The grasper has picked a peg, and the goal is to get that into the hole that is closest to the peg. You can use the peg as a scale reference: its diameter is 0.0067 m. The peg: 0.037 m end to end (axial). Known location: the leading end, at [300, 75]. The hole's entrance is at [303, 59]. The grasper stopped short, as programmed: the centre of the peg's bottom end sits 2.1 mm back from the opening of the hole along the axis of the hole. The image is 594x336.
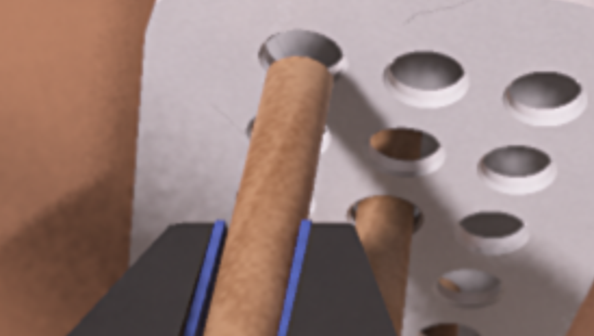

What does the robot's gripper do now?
It's lined up and straight, so push it straight in.
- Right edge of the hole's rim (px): [342, 66]
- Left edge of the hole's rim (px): [263, 52]
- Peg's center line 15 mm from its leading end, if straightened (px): [272, 205]
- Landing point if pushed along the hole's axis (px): [303, 59]
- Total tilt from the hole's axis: 0.4 degrees
